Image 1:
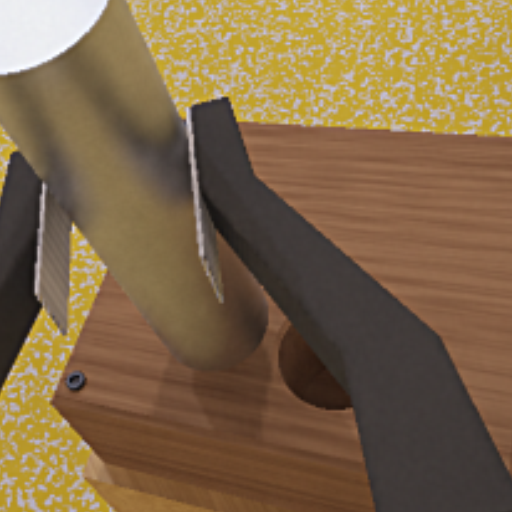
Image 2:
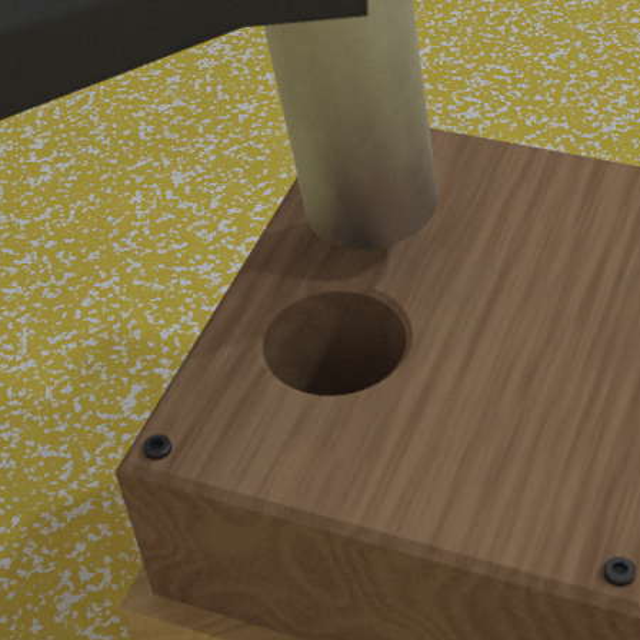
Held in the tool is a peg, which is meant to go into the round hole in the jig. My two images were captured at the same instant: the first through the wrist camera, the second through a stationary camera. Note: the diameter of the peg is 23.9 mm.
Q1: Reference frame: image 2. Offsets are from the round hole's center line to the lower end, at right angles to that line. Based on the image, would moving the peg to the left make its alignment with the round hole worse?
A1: No
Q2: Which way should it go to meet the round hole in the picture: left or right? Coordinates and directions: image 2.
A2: Left
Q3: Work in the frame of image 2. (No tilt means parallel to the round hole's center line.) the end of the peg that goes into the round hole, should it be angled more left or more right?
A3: left
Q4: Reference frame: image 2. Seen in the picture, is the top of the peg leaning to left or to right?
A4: left
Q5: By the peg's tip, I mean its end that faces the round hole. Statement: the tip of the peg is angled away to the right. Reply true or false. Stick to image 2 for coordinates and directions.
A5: true
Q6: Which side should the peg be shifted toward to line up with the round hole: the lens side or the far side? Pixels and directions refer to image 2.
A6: the lens side
